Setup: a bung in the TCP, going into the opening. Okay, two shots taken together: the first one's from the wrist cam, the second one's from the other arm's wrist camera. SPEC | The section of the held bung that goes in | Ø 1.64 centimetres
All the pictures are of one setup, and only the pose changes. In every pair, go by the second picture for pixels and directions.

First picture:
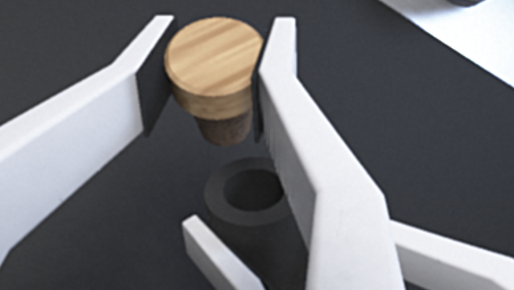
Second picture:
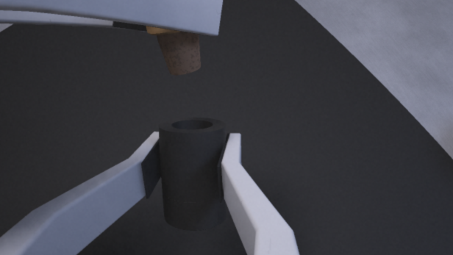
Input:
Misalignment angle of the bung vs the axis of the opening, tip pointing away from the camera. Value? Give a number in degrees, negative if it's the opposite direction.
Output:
12

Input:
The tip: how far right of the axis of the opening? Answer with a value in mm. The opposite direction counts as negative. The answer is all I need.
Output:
-2.6

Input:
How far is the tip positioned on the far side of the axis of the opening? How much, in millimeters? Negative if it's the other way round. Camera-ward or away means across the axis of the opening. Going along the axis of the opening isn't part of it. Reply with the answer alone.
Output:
5.0

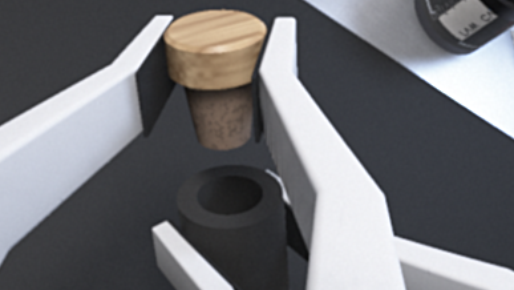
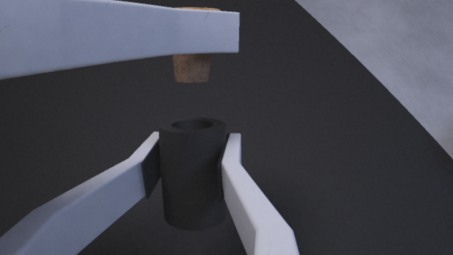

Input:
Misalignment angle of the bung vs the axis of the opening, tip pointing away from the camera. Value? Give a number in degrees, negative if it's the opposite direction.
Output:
0

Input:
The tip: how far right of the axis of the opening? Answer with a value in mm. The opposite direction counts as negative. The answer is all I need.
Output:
0.0

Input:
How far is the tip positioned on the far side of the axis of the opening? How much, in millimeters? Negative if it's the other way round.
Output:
0.0

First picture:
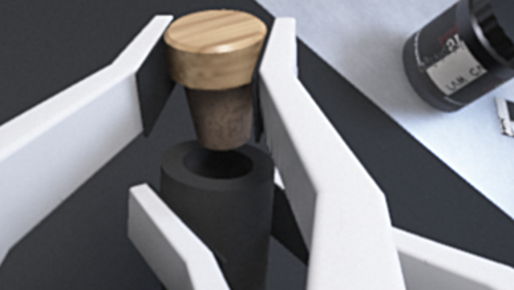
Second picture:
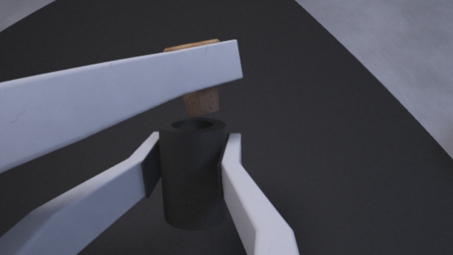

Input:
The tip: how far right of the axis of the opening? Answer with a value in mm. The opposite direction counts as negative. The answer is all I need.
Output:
4.7

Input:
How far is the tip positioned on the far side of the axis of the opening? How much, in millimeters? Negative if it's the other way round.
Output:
2.9

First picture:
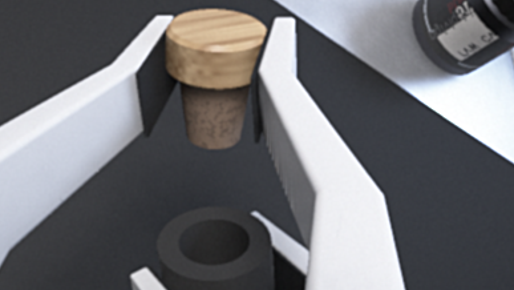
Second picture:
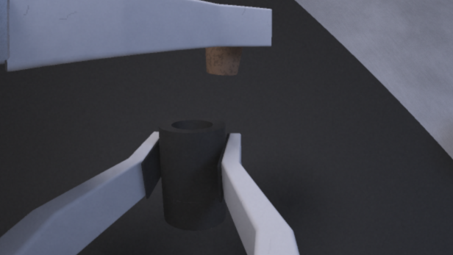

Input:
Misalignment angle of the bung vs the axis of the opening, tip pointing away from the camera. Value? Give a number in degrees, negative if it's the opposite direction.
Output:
3

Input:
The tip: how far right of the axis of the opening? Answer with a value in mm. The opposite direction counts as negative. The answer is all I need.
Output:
12.3

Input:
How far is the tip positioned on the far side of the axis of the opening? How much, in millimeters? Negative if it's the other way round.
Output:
10.1

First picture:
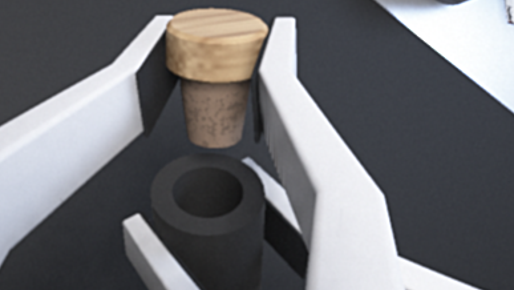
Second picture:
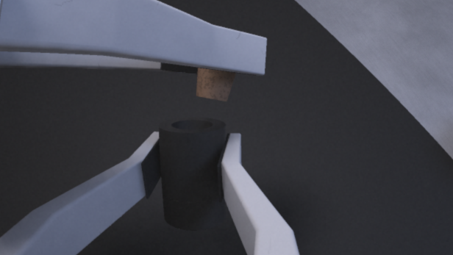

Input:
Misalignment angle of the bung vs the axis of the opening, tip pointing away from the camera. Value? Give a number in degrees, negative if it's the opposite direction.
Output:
-9

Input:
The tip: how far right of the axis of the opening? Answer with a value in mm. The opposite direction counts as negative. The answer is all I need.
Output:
8.0

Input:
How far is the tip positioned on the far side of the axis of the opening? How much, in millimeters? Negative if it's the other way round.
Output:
5.3
